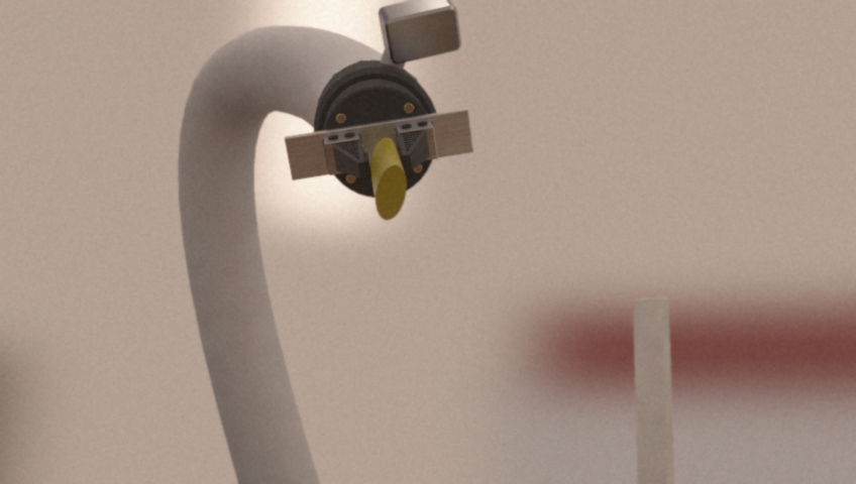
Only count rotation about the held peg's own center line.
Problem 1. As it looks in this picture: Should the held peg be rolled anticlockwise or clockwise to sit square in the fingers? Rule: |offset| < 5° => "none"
anticlockwise
